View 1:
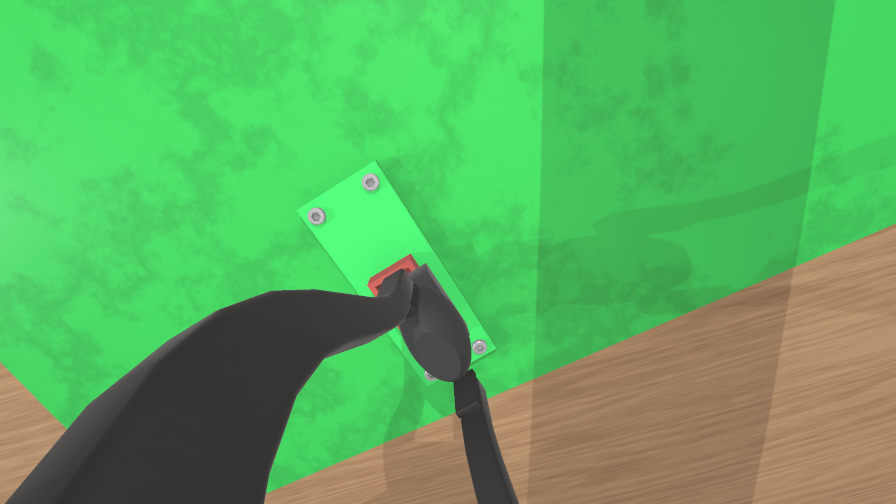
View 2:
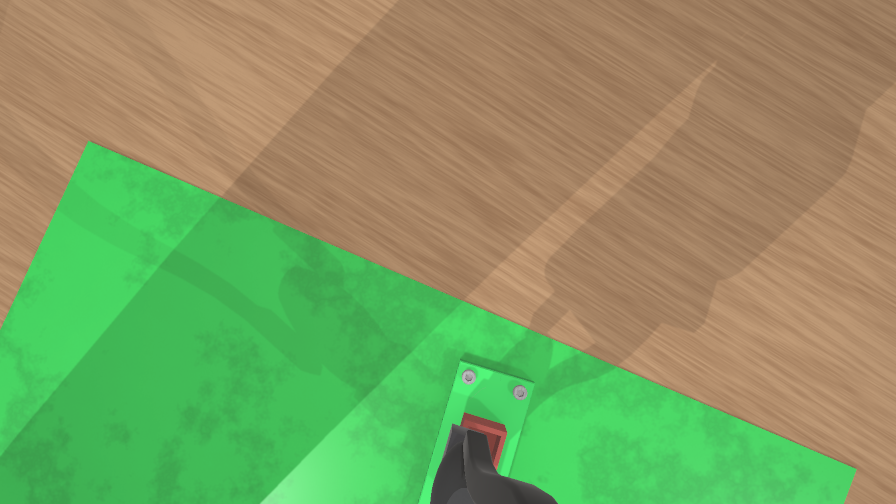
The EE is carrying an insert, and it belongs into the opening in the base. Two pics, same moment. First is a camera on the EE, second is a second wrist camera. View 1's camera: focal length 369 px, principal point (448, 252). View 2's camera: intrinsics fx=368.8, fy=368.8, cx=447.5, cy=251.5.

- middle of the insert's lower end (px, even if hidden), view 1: (430, 301)
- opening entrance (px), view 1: (413, 308)
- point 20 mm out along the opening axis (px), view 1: (412, 335)
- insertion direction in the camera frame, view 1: [-0.07, -0.29, 0.96]
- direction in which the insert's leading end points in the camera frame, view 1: [-0.11, -0.31, 0.95]
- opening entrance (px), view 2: (474, 466)
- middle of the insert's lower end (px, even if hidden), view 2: (457, 461)
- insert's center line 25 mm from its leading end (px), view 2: (458, 496)
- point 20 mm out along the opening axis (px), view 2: (477, 496)
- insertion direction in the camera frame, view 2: [0.01, 0.04, 1.00]
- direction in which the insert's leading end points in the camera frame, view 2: [0.02, 0.08, 1.00]
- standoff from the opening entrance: 1.5 mm
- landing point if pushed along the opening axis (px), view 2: (457, 459)
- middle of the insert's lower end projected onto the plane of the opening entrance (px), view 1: (430, 299)
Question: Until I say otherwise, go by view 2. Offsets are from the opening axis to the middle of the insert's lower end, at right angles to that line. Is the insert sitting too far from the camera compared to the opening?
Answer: No
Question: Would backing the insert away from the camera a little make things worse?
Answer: No
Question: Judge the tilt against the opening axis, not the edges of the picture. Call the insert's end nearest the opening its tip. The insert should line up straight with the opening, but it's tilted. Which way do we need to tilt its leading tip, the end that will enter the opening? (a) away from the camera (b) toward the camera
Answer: b
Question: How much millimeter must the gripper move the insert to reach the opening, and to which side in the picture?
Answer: 6.7 mm to the right
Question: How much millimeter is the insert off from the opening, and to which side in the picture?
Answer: 6.7 mm to the left
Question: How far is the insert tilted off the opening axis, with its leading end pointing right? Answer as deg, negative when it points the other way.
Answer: 0
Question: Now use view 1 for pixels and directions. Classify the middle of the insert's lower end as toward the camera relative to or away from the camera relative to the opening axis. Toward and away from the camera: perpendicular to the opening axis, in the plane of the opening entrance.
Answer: toward
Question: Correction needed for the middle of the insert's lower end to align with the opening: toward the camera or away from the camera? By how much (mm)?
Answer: away, 3.5 mm
